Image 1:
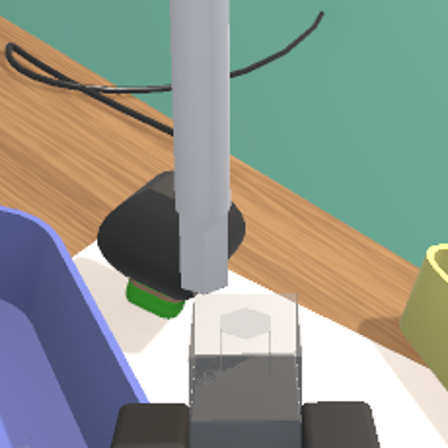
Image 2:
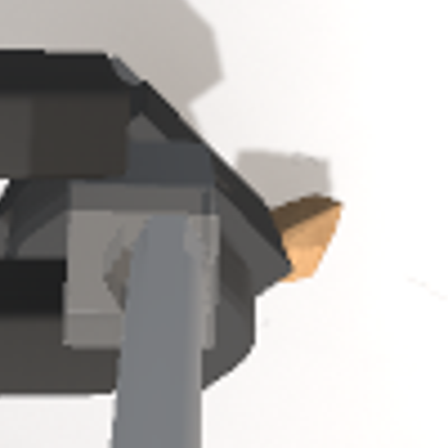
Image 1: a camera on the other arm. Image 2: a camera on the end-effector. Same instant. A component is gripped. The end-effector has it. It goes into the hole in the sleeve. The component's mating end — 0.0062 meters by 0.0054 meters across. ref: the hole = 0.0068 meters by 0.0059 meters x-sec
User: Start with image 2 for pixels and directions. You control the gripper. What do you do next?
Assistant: Tilt the component's tail end 3 degrees to the right, pivoting on its tip. Turn it 4 degrees clockwise, as seen from its tail end. Move the component 0.26 cm to the left and 0.45 cm further from the camera. Then slide it straight in.
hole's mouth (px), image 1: (245, 323)
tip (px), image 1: (204, 281)
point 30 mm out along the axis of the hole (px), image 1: (245, 78)
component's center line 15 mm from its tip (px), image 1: (202, 166)
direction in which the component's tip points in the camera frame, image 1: [-0.01, 0.93, 0.37]
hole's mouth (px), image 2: (141, 280)
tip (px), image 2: (168, 244)
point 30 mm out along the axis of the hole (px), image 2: (149, 409)
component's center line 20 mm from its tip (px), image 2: (163, 323)
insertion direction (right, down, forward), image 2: [-0.05, -0.15, 0.99]
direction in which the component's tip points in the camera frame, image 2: [0.00, -0.15, 0.99]
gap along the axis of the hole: 0.43 cm
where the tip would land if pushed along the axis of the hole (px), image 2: (166, 229)
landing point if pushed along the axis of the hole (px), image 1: (204, 314)
